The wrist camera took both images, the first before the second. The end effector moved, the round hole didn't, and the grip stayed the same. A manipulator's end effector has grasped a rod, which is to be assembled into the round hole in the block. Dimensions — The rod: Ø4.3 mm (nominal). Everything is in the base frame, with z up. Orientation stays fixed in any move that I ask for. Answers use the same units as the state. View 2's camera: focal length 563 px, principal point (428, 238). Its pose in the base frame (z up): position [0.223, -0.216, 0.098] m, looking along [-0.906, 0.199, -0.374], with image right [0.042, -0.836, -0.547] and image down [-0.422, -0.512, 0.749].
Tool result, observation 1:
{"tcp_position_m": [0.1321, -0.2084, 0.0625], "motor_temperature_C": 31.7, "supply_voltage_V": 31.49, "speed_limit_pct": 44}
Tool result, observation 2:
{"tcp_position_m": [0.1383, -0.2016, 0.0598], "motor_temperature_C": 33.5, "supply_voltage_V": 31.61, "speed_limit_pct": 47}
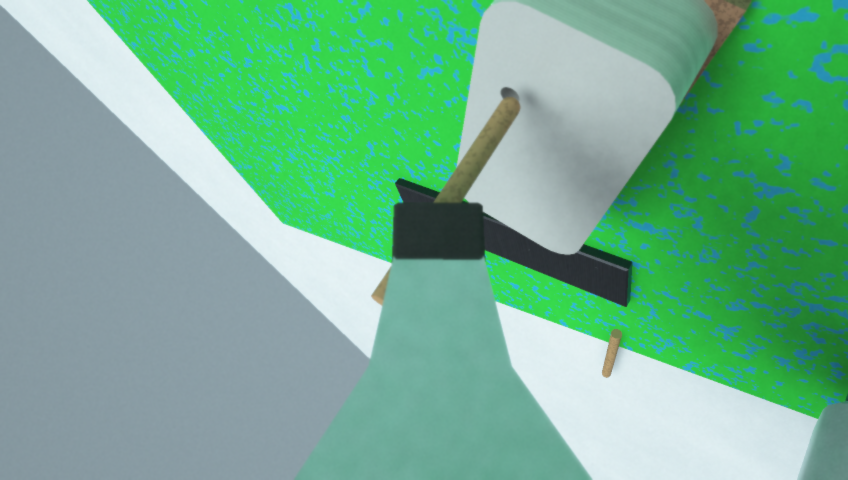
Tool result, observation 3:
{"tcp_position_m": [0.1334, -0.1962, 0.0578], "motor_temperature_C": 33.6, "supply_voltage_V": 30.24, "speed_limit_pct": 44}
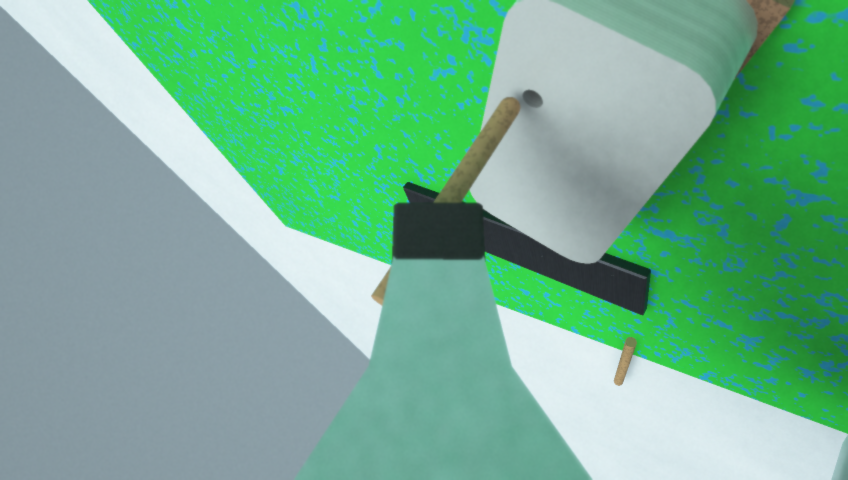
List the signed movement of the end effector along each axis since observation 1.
[0.0013, 0.0122, -0.0047]
